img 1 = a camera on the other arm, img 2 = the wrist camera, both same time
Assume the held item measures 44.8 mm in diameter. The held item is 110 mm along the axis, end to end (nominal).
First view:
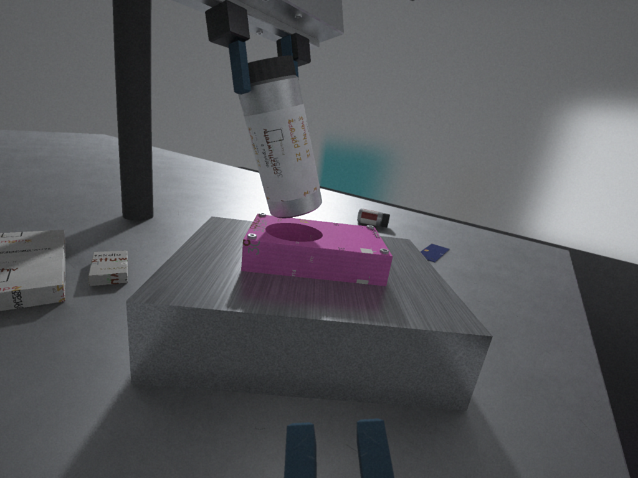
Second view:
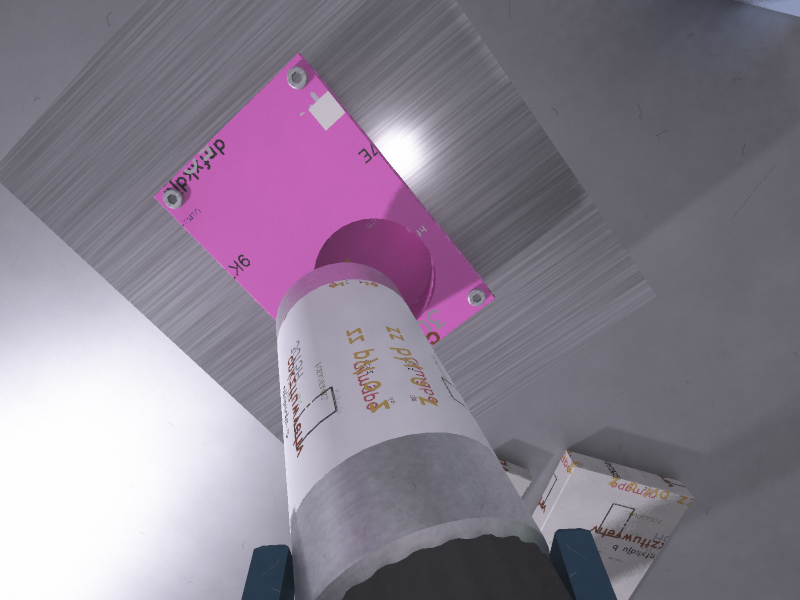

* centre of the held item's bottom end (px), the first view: [296, 208]
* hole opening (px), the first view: [294, 231]
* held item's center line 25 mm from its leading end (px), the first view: [289, 179]
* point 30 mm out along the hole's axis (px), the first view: [298, 195]
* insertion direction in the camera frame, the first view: [-0.13, 0.94, 0.32]
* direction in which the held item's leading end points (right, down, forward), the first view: [0.19, 0.89, 0.41]
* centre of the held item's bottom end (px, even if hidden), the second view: [341, 318]
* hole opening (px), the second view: [374, 279]
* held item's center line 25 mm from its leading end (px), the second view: [354, 359]
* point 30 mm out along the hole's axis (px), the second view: [370, 305]
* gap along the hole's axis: 15.4 mm
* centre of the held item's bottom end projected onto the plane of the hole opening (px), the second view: [346, 304]
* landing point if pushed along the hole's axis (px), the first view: [294, 226]
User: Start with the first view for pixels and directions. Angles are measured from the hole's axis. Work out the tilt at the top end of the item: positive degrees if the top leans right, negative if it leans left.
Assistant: -18.4°
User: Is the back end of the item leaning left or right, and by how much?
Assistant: Left, 18.4°
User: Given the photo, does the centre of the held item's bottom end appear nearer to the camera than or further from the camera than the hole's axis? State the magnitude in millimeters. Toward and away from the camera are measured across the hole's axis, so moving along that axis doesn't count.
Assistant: 14.9 mm further
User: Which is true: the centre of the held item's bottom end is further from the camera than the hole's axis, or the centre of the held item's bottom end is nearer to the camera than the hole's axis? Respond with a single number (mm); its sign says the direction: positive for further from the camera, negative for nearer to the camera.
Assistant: +14.9
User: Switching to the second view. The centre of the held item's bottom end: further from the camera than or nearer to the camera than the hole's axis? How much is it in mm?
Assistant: 12.5 mm further
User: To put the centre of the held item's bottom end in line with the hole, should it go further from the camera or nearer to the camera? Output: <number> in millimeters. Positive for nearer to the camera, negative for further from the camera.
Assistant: +12.5
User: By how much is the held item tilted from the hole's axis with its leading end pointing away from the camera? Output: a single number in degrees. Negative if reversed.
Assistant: -6.6
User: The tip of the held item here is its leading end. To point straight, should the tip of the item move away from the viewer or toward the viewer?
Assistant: away
